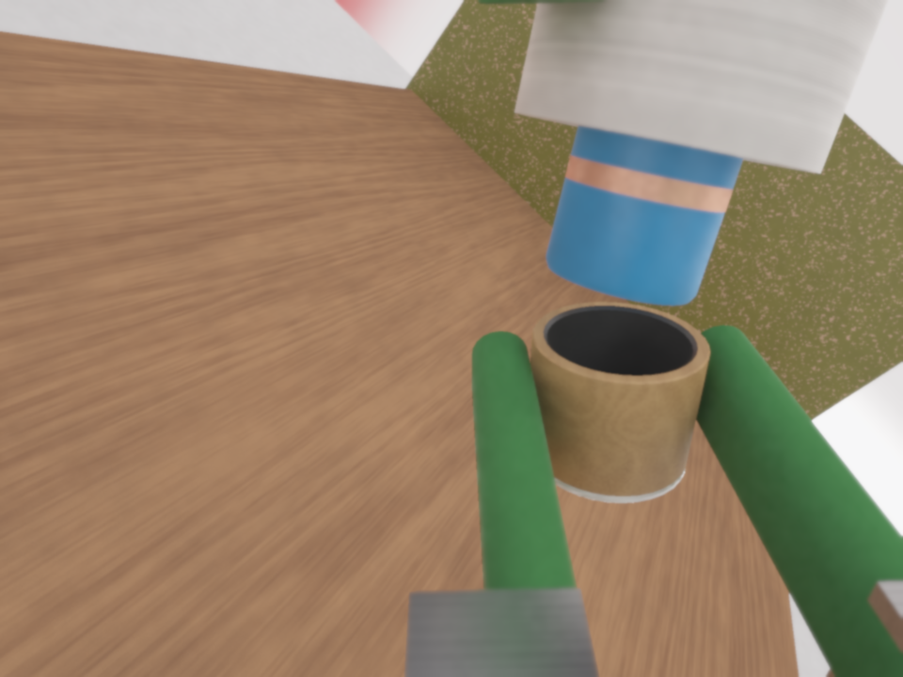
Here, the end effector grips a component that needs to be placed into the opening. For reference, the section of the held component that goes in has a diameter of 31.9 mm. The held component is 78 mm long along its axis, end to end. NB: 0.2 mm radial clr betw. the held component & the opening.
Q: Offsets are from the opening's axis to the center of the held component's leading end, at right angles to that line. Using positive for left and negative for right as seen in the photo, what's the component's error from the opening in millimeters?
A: +1.8 mm
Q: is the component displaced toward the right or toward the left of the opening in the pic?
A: toward the left
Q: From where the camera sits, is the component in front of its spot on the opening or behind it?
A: in front
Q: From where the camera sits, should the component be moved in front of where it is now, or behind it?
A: behind
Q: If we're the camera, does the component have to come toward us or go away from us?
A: away from us
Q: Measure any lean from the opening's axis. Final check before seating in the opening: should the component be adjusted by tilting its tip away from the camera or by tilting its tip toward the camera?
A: It should be adjusted by tilting its tip 10° away from the camera.
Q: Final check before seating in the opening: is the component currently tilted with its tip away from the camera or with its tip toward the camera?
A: It is tilted with its tip 10° toward the camera.
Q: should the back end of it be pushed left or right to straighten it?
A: left
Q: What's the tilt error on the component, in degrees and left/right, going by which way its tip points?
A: 9° left
